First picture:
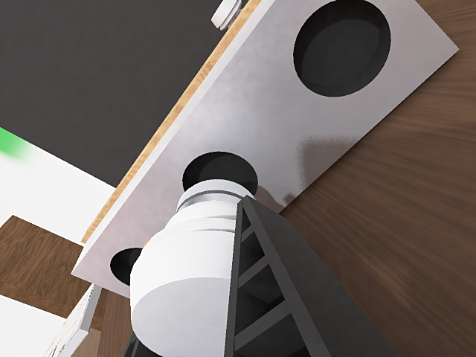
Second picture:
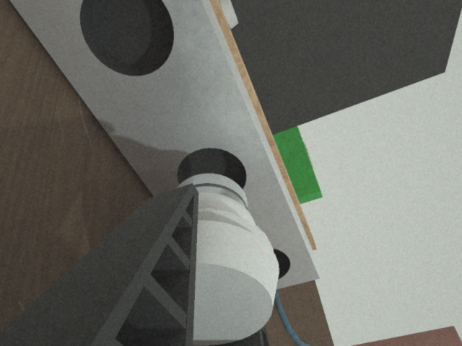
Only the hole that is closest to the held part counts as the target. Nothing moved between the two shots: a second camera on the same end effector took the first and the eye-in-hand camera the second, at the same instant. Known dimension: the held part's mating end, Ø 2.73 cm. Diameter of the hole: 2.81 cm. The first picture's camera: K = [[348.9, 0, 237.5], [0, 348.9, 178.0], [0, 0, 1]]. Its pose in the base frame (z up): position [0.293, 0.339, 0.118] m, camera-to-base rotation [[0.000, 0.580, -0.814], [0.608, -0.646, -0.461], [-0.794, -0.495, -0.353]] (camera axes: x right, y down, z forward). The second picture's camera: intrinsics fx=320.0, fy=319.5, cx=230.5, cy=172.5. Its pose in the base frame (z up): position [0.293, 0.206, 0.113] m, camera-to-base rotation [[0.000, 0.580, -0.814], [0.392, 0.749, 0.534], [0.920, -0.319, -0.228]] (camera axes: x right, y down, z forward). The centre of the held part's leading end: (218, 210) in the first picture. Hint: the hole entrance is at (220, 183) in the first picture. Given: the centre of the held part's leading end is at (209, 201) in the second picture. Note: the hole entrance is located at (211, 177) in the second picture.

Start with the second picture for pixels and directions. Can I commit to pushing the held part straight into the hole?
Yes. It's lined up and straight, so guide it straight in.
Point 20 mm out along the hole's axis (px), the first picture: (217, 220)
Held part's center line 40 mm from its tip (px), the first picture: (210, 318)
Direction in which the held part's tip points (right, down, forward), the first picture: [0.00, -0.58, 0.81]
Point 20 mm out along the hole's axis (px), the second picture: (209, 211)
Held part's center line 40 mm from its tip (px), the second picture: (201, 300)
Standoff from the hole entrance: 15 mm
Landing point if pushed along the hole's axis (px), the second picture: (211, 177)
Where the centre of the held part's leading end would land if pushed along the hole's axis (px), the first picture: (220, 183)
